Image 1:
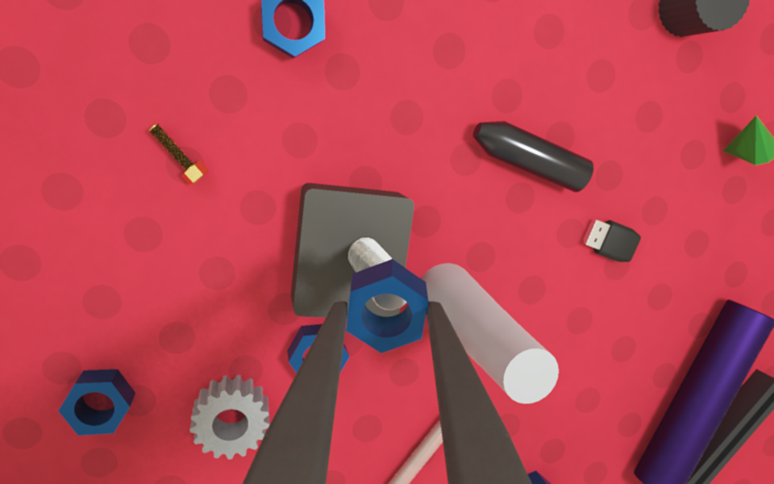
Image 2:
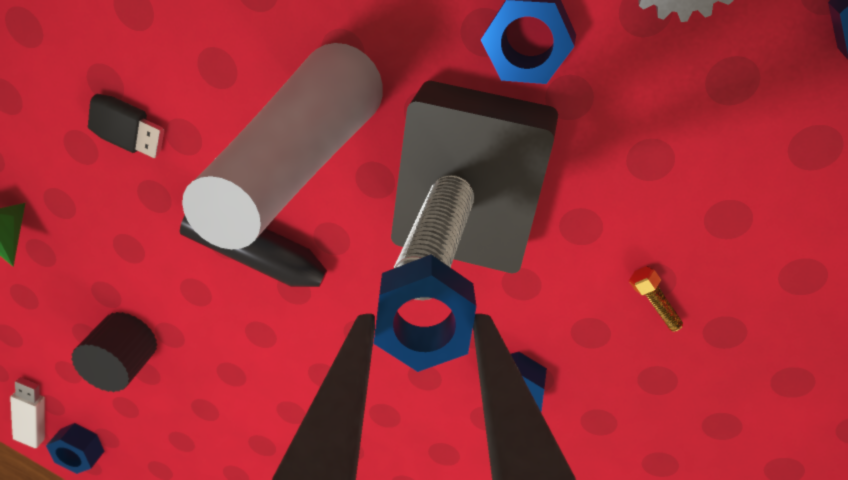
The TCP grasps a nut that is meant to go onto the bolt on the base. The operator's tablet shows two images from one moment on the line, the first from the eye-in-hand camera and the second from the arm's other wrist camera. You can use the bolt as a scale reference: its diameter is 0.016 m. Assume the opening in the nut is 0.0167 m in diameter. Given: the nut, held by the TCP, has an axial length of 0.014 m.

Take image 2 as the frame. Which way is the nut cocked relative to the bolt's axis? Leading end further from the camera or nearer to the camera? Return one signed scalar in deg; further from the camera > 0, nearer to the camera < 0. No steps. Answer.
+13

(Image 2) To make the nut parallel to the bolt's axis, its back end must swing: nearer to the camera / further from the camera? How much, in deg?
13° further

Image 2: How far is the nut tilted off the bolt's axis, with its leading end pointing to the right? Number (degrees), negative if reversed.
-9

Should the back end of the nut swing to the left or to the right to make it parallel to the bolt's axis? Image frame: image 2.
Left

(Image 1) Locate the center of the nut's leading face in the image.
x=386, y=296

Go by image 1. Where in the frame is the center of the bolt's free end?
x=392, y=290

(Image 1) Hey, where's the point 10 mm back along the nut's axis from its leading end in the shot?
x=386, y=310

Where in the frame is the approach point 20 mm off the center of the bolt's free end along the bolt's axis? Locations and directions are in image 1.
x=406, y=309

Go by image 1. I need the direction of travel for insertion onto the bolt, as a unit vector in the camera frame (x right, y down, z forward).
[-0.23, -0.23, 0.95]

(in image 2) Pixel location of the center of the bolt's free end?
x=417, y=280

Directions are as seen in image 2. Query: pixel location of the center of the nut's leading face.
x=424, y=300

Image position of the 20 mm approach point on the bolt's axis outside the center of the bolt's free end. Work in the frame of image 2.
x=400, y=322

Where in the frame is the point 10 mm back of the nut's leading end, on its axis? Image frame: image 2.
x=424, y=318

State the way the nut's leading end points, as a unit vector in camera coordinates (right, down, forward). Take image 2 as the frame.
[0.00, -0.39, 0.92]

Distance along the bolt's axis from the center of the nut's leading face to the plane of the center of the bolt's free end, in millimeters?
8 mm

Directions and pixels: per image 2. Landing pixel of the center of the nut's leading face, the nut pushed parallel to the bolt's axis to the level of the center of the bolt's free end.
x=430, y=284

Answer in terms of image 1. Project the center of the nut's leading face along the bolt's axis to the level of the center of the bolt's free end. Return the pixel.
x=381, y=289
